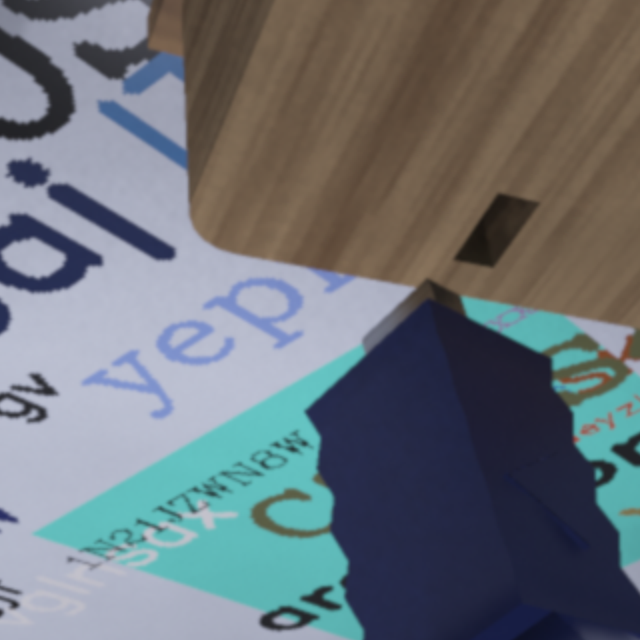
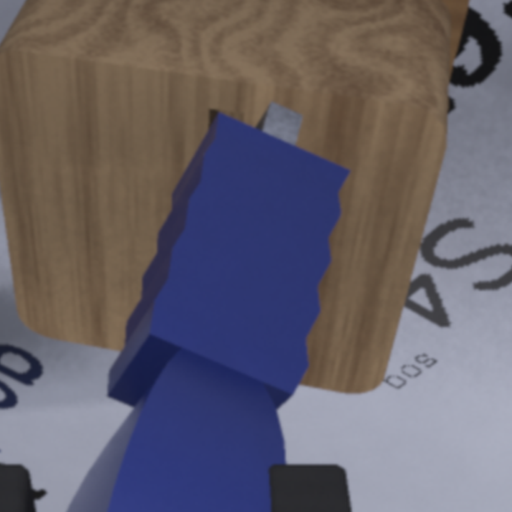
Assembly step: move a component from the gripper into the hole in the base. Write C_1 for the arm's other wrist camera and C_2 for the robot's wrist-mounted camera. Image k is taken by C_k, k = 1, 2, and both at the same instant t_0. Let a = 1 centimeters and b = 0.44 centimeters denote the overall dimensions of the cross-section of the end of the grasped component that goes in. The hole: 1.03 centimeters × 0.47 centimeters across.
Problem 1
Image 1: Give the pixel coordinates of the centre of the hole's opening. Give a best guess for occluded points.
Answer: [495, 231]
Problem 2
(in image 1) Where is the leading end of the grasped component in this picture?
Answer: [409, 315]
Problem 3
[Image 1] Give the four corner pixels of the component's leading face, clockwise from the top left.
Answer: [363, 337], [426, 278], [457, 293], [393, 350]
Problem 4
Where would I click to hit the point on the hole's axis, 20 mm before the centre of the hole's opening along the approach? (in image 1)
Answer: [531, 398]
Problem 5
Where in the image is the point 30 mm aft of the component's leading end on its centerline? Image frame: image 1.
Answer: [487, 572]
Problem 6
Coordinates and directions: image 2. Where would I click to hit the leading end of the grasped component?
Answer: [271, 130]
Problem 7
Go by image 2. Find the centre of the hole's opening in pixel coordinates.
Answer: [224, 140]
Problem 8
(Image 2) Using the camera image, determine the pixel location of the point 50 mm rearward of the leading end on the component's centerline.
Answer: [167, 491]
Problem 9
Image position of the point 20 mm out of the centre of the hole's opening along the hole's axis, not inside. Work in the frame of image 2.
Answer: [196, 242]
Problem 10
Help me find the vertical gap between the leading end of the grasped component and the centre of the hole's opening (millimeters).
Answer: 6.0 mm
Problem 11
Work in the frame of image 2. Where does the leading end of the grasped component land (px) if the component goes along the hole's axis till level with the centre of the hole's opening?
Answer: [278, 102]
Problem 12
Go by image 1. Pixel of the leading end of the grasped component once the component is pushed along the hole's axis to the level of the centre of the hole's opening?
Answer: [402, 268]
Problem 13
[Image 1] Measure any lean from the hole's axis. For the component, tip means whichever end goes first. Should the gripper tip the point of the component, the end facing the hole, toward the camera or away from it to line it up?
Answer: Toward the camera
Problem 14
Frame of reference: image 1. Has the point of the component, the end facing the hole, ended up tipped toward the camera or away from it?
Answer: Away from it
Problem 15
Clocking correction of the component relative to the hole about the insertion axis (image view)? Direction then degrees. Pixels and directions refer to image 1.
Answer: CCW 19.6 deg
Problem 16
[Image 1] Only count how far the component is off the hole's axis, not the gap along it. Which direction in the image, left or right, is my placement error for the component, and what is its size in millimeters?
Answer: Left, 9.8 mm
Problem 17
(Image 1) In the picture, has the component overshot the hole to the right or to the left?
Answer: It has overshot to the left.
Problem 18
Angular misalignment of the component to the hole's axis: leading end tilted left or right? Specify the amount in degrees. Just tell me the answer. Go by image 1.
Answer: left, 6.1°
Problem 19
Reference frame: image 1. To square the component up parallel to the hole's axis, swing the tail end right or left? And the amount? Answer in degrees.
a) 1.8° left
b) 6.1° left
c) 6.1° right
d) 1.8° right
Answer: b
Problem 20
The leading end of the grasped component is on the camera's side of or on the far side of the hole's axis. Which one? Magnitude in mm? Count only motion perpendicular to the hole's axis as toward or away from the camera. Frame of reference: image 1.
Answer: far side, 3.1 mm
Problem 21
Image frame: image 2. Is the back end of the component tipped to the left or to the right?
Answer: left
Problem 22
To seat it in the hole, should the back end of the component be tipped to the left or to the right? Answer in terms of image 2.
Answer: right
